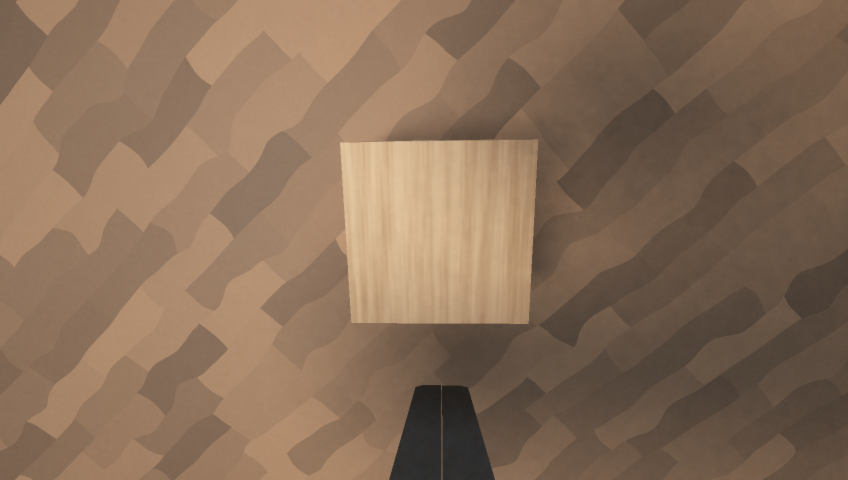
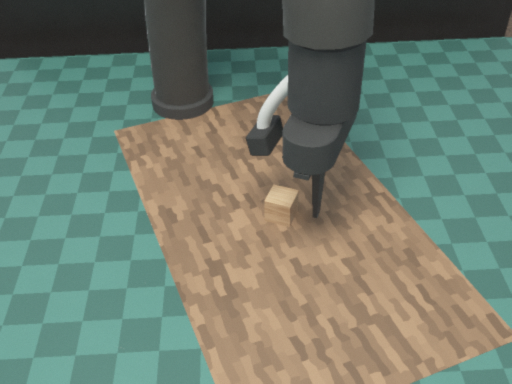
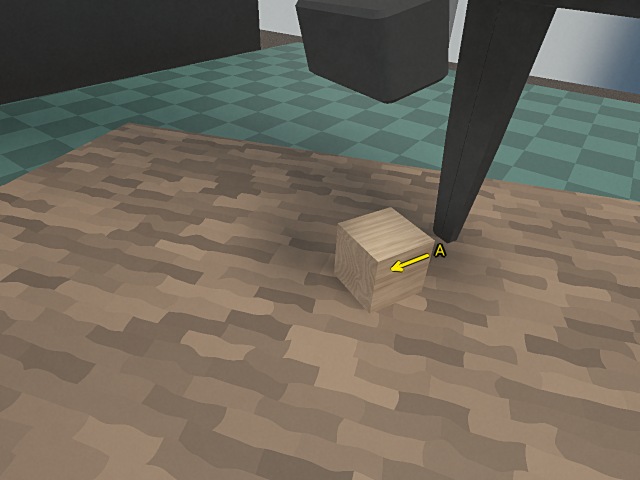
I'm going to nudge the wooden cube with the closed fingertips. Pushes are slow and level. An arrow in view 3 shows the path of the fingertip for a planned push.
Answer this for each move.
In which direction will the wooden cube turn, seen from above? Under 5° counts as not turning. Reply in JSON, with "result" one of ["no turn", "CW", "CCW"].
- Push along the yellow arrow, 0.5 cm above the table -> {"result": "no turn"}
